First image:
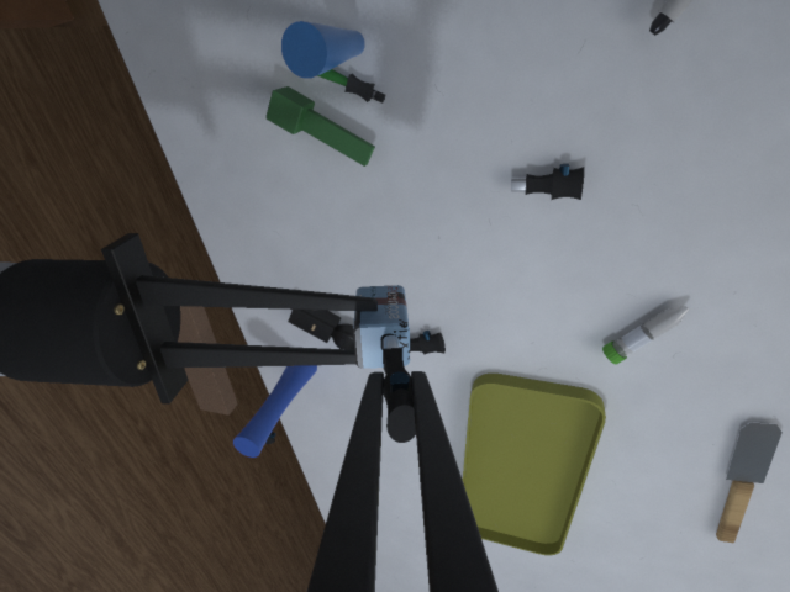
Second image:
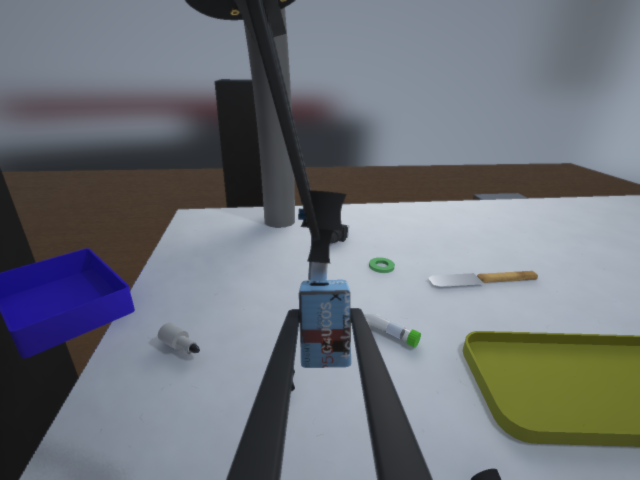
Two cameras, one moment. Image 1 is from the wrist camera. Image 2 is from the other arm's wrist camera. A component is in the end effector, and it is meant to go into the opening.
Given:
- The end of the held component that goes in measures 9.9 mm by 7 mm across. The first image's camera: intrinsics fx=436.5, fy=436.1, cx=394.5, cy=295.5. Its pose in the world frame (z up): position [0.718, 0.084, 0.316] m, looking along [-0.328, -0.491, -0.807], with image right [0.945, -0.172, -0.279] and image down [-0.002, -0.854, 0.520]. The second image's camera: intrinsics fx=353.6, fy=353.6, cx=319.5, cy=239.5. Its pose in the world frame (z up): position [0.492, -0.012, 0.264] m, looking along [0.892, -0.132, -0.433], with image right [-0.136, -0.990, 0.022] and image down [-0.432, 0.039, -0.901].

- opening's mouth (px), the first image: [388, 342]
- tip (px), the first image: [390, 343]
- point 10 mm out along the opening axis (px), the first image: [389, 355]
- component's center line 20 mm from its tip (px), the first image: [395, 374]
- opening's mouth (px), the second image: [319, 284]
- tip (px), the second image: [317, 280]
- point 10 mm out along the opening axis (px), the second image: [318, 265]
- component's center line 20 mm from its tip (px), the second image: [320, 242]
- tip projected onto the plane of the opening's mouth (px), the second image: [317, 283]
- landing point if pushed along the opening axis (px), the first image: [390, 340]

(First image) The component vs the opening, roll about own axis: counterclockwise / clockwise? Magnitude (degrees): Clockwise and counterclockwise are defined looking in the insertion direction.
1 degree clockwise

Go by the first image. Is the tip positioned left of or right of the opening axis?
right

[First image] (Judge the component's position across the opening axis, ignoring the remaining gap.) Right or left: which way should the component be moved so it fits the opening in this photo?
left

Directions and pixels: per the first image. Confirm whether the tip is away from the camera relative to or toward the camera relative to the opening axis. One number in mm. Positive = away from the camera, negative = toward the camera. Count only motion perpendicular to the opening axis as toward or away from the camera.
-1.1

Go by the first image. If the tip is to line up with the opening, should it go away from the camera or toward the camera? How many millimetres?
1.1 mm away

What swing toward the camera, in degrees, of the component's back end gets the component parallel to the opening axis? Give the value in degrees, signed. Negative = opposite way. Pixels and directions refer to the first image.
6

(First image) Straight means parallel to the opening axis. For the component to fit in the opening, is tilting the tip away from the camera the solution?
Yes

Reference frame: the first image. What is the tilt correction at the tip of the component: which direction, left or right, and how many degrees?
Right, 4°

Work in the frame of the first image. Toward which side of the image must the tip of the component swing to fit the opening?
Right
